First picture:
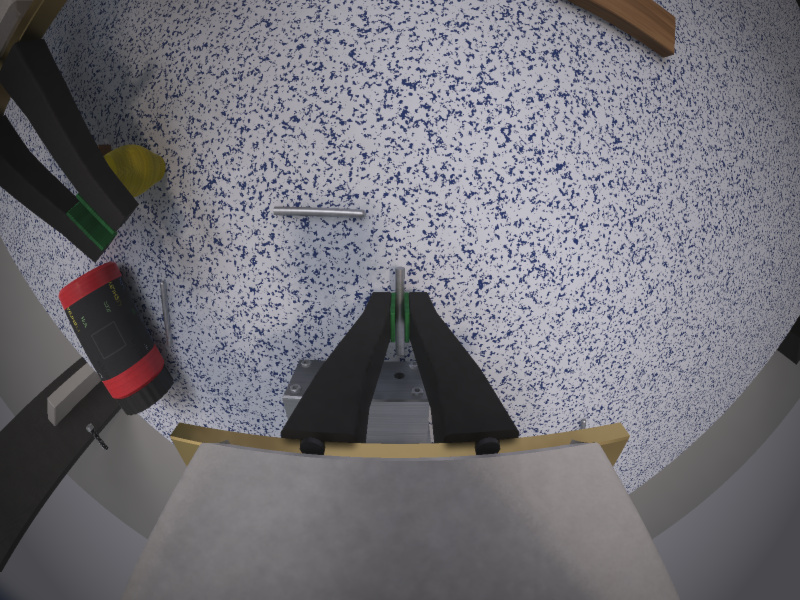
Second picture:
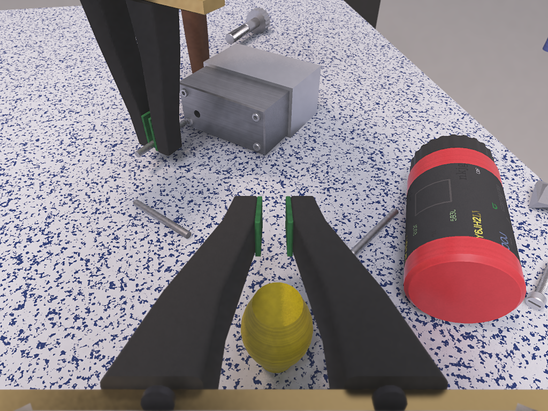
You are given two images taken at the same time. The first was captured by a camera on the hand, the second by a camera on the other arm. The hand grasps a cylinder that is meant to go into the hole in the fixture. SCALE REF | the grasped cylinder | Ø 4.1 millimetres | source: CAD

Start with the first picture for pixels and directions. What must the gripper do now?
It's lined up and straight, so slide it straight in.
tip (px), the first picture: (400, 355)
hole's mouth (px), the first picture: (399, 375)
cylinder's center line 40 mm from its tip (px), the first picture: (399, 275)
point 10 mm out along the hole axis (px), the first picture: (399, 358)
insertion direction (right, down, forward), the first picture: [0.00, 0.92, 0.38]
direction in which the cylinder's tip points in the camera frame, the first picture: [0.00, 0.92, 0.38]
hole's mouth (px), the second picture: (197, 113)
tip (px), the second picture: (185, 121)
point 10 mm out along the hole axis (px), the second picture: (187, 120)
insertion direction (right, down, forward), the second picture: [0.52, -0.59, 0.62]
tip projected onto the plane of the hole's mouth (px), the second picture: (196, 114)
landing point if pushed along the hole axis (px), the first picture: (400, 375)
